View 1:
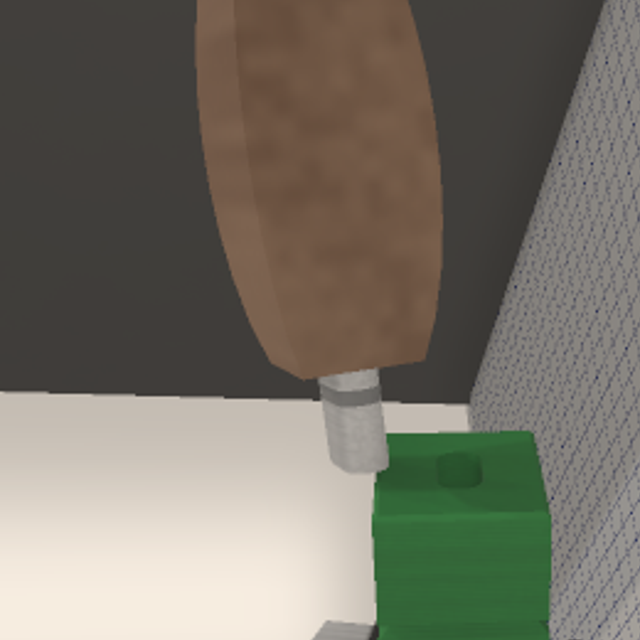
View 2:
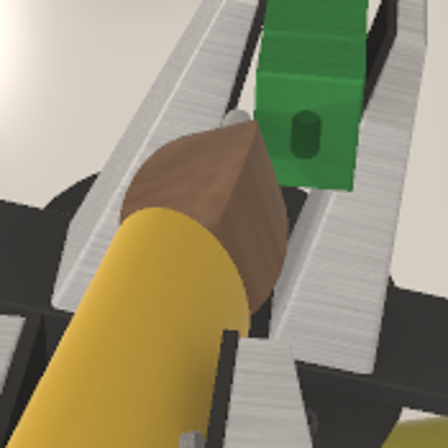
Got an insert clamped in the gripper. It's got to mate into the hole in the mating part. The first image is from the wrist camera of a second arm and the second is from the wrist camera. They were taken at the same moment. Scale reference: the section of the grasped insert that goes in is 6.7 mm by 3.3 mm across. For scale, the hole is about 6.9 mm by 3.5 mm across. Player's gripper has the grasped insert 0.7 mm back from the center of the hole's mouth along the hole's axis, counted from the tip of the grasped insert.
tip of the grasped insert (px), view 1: [359, 464]
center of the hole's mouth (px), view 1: [459, 469]
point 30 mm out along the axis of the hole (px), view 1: [449, 38]
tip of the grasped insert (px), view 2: [243, 133]
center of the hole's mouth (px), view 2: [305, 135]
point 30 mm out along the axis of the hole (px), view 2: [288, 305]
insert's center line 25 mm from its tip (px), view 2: [201, 238]
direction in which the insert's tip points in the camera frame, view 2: [0.16, -0.48, 0.86]
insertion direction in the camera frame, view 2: [0.09, -0.62, 0.78]
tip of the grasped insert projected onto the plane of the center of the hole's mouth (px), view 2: [243, 130]
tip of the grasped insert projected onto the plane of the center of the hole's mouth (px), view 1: [360, 472]

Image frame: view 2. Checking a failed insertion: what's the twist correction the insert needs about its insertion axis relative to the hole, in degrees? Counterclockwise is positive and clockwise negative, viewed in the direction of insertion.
-21°

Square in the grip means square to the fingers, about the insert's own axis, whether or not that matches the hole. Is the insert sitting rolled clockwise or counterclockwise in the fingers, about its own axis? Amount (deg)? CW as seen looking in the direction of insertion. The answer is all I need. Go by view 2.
counterclockwise, 21°

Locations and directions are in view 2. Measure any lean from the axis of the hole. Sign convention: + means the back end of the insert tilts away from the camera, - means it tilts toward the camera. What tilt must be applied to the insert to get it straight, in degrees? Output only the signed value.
+9

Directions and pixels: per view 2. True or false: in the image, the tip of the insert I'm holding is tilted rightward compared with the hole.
True

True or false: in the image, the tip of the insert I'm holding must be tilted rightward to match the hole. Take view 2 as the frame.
False
